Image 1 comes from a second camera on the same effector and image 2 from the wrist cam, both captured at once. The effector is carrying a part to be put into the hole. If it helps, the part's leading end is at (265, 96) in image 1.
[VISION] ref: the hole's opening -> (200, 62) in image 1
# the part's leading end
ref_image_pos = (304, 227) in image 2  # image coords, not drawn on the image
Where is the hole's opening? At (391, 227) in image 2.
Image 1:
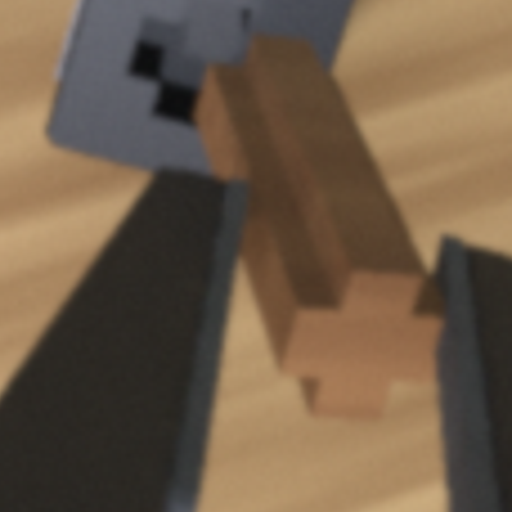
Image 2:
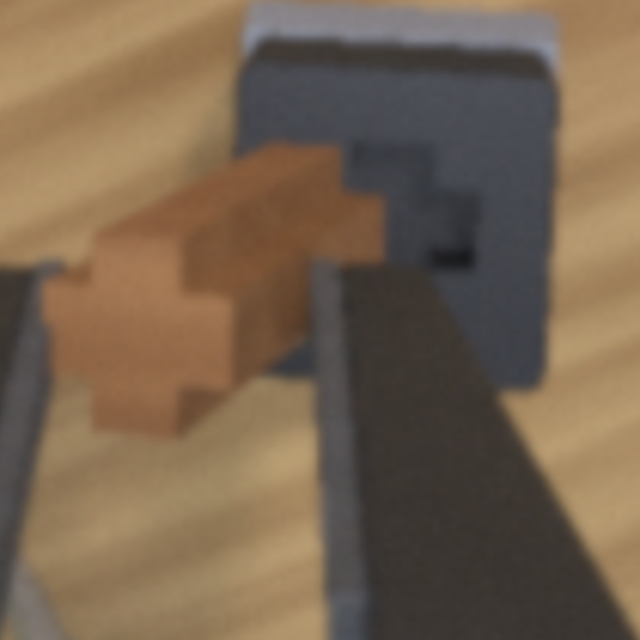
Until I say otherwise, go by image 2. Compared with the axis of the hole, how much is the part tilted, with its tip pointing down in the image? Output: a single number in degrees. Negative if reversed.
1
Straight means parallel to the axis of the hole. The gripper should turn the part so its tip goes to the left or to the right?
So the tip goes to the left.
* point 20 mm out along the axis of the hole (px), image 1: (186, 182)
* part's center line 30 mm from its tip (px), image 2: (152, 324)
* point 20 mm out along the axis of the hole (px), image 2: (386, 295)
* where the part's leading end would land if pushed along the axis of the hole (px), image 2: (306, 219)
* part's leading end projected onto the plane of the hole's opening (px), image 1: (265, 82)
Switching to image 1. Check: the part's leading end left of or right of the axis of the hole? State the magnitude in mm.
right, 6 mm
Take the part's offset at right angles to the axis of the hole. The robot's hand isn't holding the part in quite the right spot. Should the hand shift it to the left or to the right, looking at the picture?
It should shift it to the left.
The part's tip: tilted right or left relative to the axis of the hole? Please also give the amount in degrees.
left, 14 deg
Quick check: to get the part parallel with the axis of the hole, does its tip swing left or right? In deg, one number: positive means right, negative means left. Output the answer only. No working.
14
